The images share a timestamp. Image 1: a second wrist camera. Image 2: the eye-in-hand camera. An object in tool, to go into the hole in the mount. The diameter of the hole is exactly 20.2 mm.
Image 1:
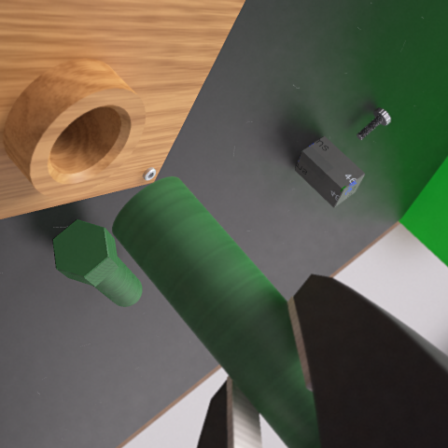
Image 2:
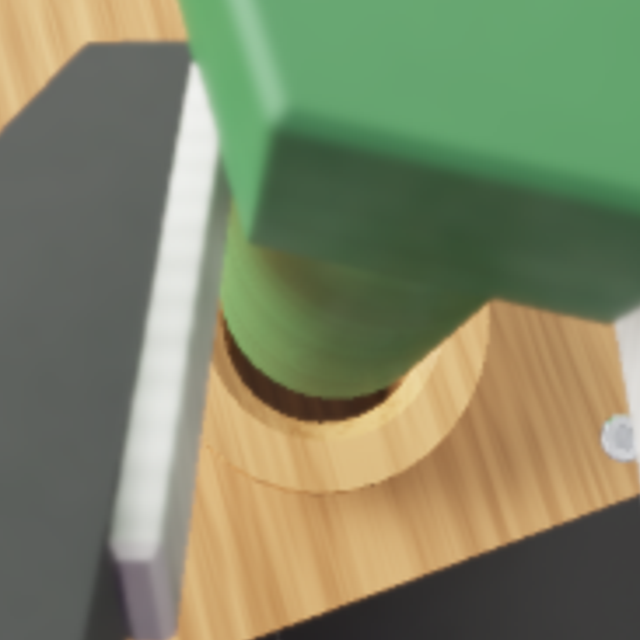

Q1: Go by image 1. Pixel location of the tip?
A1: [147, 208]
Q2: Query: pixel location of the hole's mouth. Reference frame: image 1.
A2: [90, 146]
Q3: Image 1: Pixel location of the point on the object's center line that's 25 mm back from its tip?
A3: [217, 290]
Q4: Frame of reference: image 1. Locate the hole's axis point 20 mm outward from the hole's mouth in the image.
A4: [143, 203]
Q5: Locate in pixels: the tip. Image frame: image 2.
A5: [336, 276]
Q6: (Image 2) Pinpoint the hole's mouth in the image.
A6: [325, 314]
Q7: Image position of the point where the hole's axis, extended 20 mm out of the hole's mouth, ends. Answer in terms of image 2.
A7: [335, 281]
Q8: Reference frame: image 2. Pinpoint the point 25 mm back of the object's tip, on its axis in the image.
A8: [372, 207]
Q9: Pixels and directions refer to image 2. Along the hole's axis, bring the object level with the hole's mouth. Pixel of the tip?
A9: [325, 313]
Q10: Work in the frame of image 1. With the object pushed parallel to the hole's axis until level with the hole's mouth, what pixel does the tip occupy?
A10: [91, 146]
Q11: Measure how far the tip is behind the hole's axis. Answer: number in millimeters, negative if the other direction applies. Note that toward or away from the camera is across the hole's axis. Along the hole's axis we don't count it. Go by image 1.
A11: 0.1
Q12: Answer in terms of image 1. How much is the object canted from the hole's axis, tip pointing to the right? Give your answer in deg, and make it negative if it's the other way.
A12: 2
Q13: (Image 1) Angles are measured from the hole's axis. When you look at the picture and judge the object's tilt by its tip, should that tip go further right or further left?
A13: The tip should go further left.
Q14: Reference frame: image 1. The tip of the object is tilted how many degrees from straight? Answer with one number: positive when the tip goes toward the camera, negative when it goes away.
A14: +2°
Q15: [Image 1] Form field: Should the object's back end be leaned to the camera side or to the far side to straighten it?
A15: The back end should be leaned 2° to the camera side.
